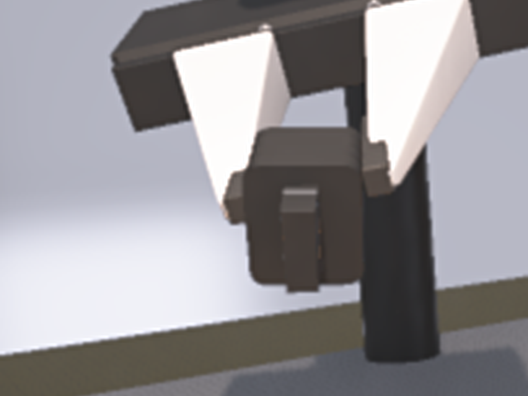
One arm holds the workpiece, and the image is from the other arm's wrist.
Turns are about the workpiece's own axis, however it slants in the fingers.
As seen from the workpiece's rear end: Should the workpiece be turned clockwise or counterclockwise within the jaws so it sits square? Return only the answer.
Clockwise
